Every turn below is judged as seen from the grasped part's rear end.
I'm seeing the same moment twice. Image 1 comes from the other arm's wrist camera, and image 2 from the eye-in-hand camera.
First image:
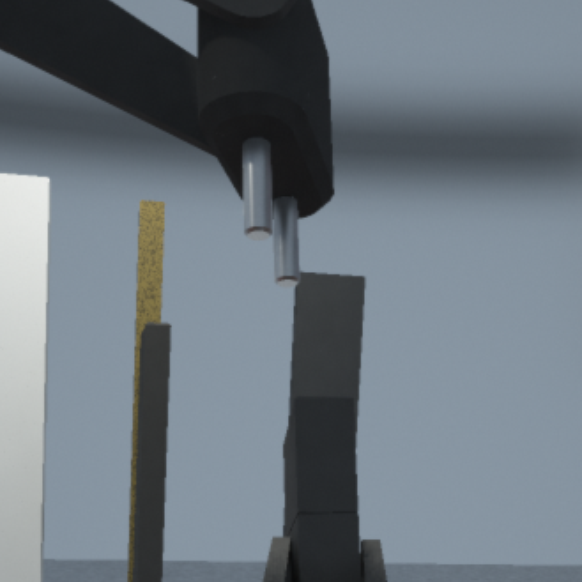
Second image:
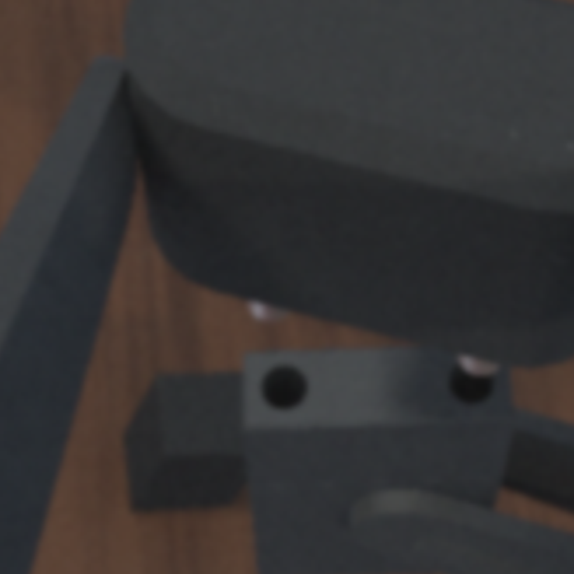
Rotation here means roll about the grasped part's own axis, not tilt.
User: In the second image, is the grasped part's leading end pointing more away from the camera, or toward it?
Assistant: Away
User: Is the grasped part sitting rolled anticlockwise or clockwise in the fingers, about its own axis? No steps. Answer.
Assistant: Clockwise
